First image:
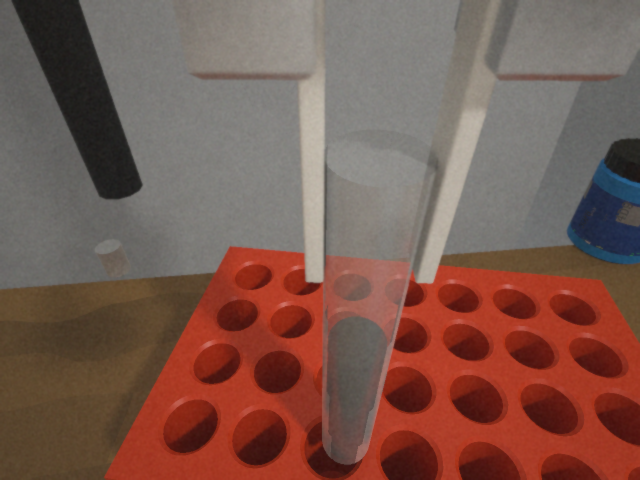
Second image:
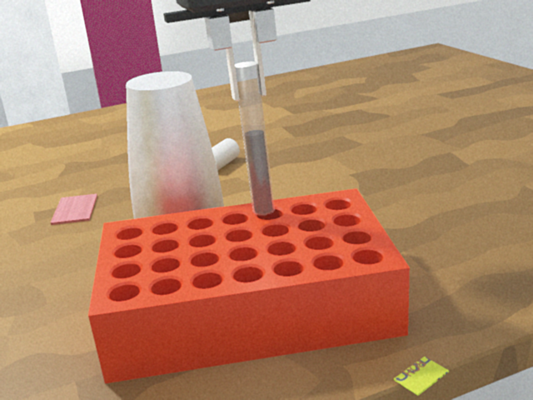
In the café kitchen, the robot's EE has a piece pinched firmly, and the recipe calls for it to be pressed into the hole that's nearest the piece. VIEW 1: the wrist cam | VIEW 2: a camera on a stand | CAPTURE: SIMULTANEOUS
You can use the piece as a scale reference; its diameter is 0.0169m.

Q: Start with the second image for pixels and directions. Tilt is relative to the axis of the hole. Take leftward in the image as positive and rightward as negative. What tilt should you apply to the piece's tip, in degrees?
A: 2°

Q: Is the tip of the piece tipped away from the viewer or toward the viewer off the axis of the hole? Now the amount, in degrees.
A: Toward, 4°

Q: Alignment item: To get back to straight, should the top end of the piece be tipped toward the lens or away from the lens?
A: The top end should be tipped 4° toward the lens.

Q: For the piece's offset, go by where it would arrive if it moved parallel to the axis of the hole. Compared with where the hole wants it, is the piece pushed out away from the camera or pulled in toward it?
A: Pulled in

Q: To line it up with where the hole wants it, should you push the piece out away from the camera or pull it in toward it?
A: Push out
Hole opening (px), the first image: (332,445)
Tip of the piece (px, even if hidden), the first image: (345,438)
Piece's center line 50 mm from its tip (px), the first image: (354,368)
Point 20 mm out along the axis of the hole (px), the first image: (332,418)
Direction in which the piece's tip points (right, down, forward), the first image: [0.00, 0.74, 0.68]
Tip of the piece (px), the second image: (264,211)
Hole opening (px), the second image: (269,212)
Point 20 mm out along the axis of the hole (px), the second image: (267,189)
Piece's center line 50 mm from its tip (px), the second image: (256,149)
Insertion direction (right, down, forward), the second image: [0.08, 0.89, 0.44]
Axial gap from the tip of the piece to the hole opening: 2.8 mm
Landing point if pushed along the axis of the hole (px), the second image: (264,214)
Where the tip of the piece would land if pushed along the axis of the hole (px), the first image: (345,442)

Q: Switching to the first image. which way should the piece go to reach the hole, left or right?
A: left

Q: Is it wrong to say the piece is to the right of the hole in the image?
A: No

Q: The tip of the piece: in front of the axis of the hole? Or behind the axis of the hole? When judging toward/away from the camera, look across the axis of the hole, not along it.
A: Behind
